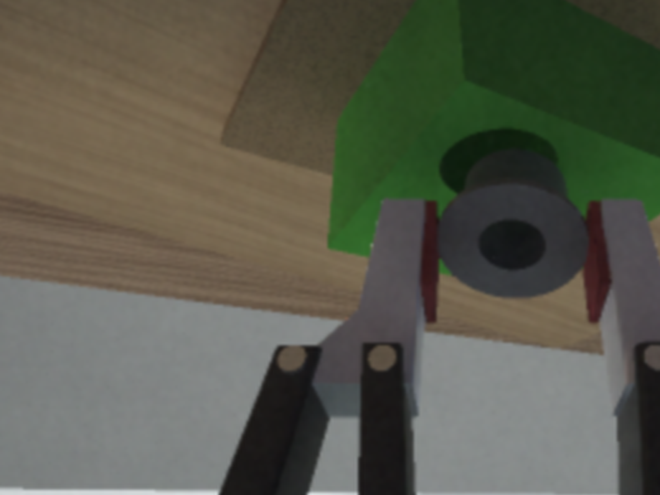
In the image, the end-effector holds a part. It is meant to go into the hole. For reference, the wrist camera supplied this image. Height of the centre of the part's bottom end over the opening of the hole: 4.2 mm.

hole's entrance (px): [498, 167]
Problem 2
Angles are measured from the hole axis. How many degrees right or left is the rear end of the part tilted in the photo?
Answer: 7° left.
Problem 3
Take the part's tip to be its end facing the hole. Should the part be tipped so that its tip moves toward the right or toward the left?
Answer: Its tip should move toward the left.
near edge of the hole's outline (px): [493, 129]
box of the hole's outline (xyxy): [439, 128, 557, 201]
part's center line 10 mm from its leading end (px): [513, 218]
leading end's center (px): [515, 191]
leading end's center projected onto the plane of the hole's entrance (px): [513, 177]
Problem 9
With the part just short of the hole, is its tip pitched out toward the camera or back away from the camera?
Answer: Back away from the camera
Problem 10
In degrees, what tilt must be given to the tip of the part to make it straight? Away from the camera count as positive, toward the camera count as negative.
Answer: -18°
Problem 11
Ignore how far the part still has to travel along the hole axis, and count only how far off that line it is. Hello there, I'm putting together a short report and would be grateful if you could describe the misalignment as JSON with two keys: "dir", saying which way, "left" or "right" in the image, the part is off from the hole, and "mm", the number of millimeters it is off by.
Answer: {"dir": "right", "mm": 3}
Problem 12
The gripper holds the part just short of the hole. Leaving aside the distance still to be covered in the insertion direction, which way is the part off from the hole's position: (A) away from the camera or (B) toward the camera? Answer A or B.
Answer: A
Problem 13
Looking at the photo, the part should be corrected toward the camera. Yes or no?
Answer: Yes
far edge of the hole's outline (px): [503, 200]
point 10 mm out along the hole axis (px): [502, 202]
